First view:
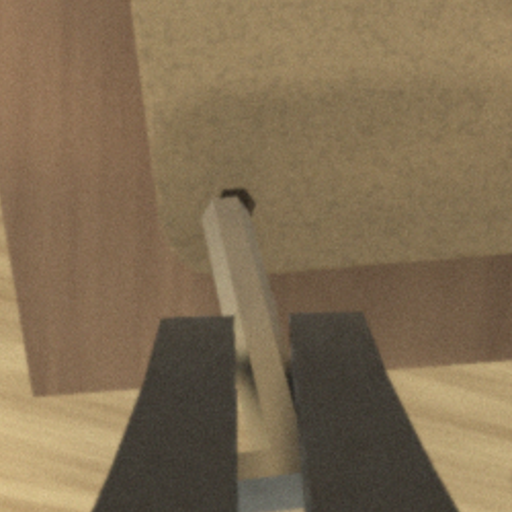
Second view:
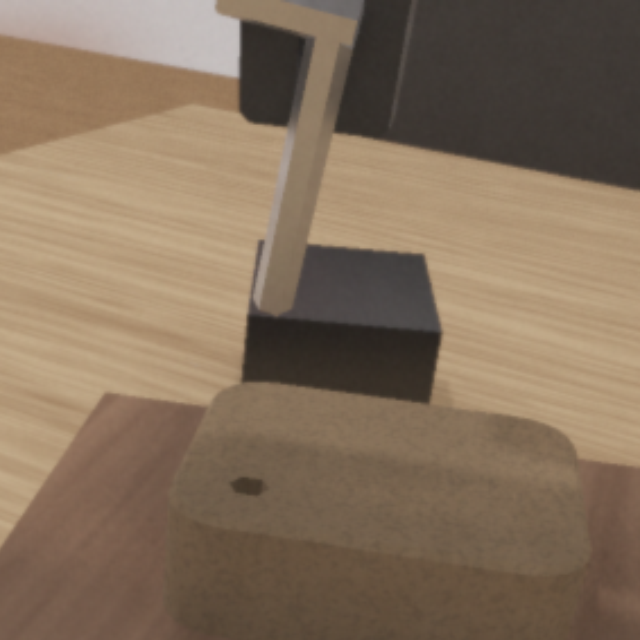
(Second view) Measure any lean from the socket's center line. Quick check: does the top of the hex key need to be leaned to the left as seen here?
Yes.
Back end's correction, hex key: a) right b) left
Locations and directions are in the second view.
b
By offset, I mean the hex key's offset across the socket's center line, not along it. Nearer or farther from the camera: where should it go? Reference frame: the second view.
nearer
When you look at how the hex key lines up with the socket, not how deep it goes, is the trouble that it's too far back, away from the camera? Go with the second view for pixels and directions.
Yes
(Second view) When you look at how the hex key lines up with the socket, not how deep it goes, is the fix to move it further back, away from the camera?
No
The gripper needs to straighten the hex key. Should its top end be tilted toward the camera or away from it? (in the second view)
away
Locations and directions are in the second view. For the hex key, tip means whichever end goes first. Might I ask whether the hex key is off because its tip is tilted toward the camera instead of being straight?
No
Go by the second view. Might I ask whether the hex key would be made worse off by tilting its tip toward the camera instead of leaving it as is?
No
